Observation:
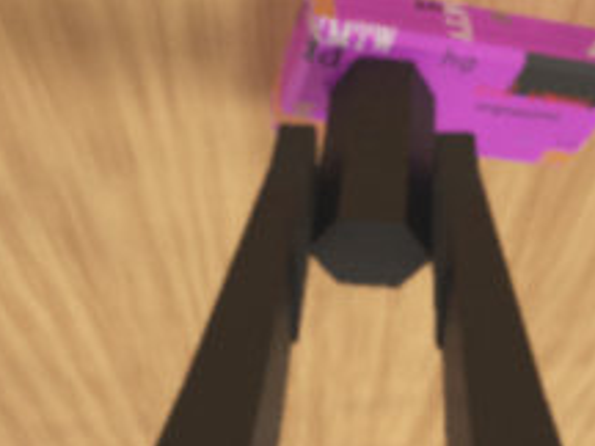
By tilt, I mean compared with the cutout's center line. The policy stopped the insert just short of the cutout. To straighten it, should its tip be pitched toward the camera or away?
Its tip should be pitched toward the camera.
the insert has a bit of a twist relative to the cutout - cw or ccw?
ccw
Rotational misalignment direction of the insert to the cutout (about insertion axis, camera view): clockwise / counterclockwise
counterclockwise
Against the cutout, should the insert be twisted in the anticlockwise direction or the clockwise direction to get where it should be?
clockwise
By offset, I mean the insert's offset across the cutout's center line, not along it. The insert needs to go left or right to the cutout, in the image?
Left
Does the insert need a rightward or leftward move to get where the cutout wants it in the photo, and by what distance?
Leftward, 1.7 mm
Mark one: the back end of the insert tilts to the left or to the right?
left
